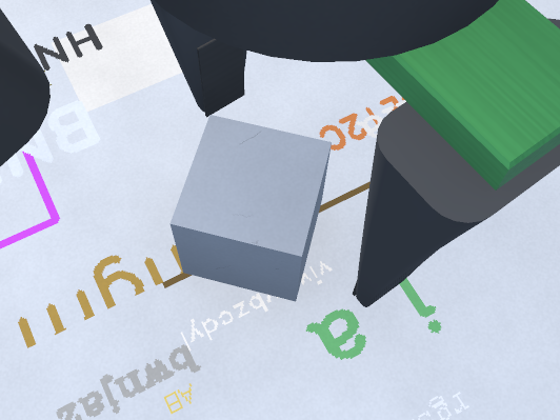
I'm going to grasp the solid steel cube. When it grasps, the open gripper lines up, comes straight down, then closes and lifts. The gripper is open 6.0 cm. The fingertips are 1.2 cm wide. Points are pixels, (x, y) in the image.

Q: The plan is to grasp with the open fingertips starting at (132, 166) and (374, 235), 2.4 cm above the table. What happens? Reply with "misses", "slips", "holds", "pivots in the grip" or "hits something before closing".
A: holds
